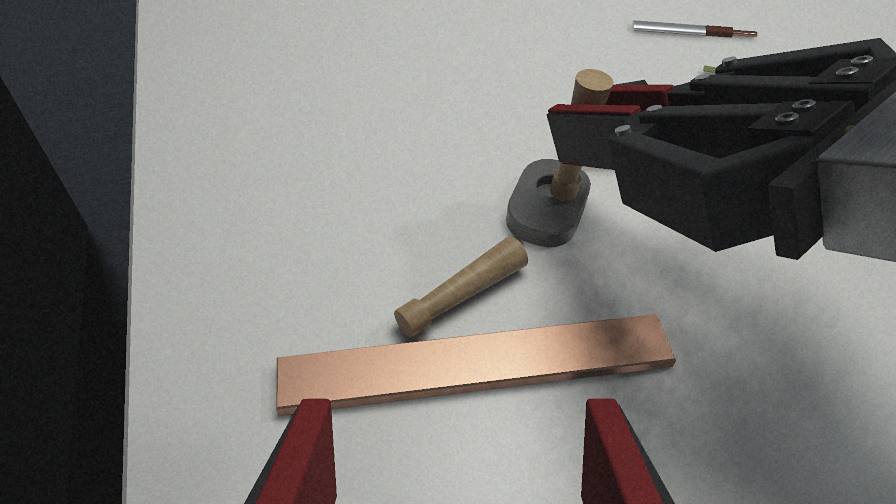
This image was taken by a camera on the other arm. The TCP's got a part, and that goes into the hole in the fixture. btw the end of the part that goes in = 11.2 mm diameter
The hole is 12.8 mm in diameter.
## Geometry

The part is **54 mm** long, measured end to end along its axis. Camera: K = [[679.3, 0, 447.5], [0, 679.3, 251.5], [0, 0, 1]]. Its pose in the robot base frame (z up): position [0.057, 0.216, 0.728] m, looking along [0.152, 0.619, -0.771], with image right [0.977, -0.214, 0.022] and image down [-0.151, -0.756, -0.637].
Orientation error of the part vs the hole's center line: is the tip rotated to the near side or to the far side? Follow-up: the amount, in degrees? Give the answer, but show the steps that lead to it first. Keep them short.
If it were straight, the part would be seen about 46° from end-on
It's seen about 49° from end-on
Its top leans 49 - 46 = 3° to the far side, so its tip points to the near side
=> 3° to the near side

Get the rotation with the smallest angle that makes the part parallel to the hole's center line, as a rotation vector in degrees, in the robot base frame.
[2, -4, 0]

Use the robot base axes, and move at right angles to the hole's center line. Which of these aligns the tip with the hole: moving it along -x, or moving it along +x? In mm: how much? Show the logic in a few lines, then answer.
Move right ≈ -5.2 mm, along [0.90, -0.44, 0.00]
Move to the far side ≈ 3.5 mm, along [0.44, 0.90, 0.00]
x: -5.2 × 0.9 + 3.5 × 0.44 = -3.1 mm
=> 3.1 mm -x

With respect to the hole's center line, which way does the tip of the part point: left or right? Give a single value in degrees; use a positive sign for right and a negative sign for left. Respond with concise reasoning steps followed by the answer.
Tip at (563, 192)
50 mm back along its center line: (591, 89)
If it were straight, that would be at (584, 93)
The difference has a component of 6.4 px right
At about 2.85 px/mm, that's 6.4 / 2.85 = 2.2 mm
Its top leans asin(2.2 / 50) = 3° that way, so its tip points left
=> -3

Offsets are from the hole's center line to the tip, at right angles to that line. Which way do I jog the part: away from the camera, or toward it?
away

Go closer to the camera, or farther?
Farther.

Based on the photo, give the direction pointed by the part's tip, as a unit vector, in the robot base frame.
[-0.07, -0.04, -1.00]

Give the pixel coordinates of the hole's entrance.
(551, 185)

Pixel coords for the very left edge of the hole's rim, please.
(536, 182)

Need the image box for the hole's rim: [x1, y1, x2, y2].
[536, 174, 567, 196]

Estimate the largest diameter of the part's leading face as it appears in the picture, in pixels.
26

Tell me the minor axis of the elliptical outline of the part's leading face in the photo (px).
17

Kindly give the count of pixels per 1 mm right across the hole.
2.4

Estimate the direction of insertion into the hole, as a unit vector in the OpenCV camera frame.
[-0.02, 0.64, 0.77]

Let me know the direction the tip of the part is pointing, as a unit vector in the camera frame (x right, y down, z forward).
[-0.08, 0.67, 0.73]

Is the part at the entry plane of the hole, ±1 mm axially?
yes

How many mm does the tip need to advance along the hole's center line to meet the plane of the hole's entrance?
0.6 mm

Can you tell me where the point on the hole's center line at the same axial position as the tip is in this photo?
(552, 184)

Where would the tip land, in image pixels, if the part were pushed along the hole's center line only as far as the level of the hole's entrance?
(563, 193)

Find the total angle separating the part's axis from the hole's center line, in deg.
4
